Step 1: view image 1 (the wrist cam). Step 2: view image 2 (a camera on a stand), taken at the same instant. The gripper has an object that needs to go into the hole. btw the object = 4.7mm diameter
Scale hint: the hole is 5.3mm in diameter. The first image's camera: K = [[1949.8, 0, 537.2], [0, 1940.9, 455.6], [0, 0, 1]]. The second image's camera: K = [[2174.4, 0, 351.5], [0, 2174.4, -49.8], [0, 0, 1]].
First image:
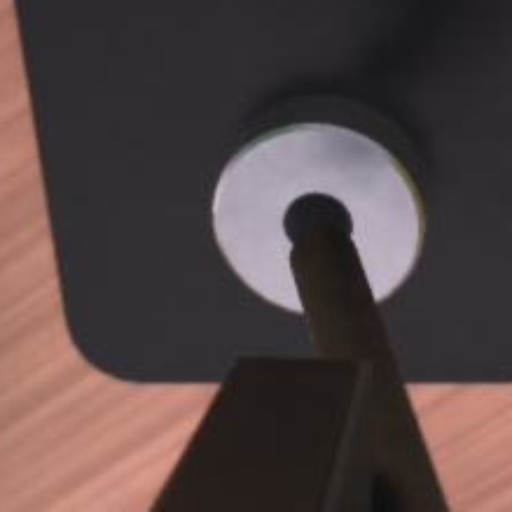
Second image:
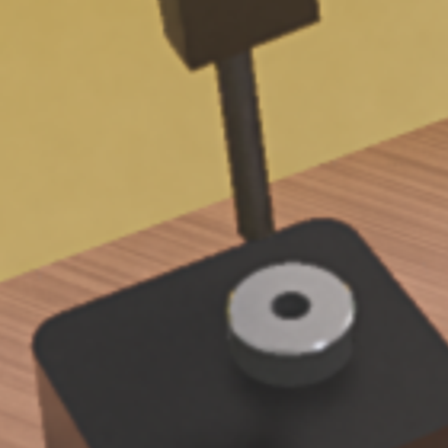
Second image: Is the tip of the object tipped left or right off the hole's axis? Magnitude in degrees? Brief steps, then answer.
Tip at [257, 234]
20 mm back along its center line: [237, 88]
If it were straight, that would be at [250, 109]
The difference has a component of 12.0 px left
At about 8.38 px/mm, that's 12.0 / 8.38 = 1.4 mm
Its rear end leans asin(1.4 / 20) = 4° that way, so its tip points right
So: Right, 4°
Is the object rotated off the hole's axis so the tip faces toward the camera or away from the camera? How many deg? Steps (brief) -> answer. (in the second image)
If it were straight, the object would be seen about 48° from end-on
It's seen about 62° from end-on
Its rear end leans 62 - 48 = 14° away from the camera, so its tip points toward the camera
So: Toward, 14°
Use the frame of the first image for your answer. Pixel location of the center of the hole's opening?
[318, 224]
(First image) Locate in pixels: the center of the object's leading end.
[322, 254]
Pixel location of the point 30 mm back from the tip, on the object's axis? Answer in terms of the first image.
[399, 493]
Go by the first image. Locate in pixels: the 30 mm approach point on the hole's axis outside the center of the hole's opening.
[259, 425]
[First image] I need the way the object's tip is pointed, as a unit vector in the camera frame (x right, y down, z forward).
[-0.24, -0.54, 0.81]
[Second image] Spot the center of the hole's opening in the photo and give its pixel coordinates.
[290, 305]
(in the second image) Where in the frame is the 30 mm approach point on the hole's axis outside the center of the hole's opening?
[282, 122]
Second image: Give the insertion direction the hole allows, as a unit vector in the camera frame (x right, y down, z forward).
[0.02, 0.82, 0.57]
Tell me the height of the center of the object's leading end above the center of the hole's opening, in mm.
11.9 mm
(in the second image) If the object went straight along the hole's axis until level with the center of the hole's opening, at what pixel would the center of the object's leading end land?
[260, 304]
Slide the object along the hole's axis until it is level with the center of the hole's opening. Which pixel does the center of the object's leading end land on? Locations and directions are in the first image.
[341, 185]
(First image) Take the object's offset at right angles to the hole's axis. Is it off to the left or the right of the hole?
right
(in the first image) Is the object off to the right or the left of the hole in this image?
The right
